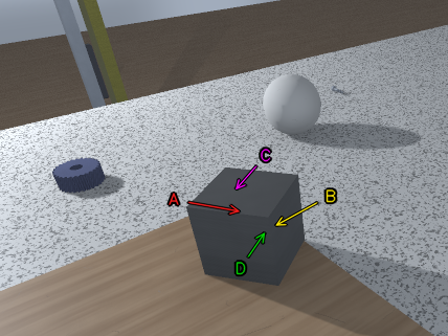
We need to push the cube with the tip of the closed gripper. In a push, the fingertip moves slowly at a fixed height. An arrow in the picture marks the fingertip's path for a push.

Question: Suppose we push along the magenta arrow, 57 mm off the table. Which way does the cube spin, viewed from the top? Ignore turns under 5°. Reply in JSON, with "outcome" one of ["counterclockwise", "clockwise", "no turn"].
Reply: {"outcome": "counterclockwise"}
